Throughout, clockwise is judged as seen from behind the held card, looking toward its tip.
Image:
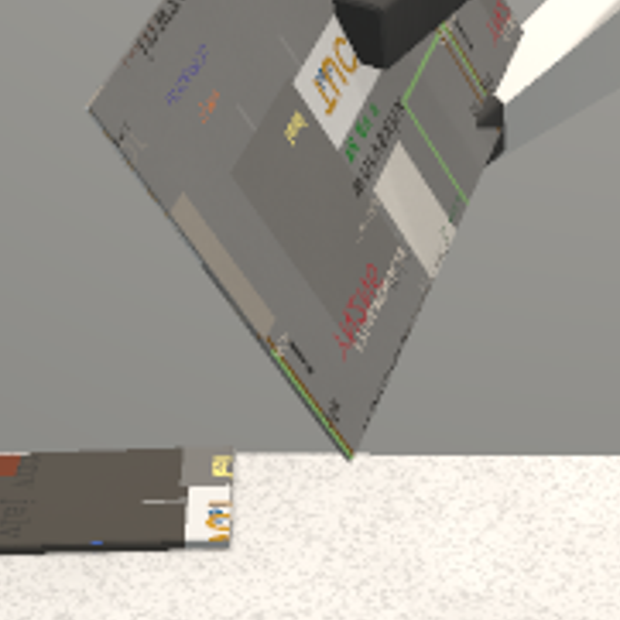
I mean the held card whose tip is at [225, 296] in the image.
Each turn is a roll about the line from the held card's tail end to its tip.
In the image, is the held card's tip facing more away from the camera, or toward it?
toward
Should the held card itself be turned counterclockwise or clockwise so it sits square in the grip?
counterclockwise
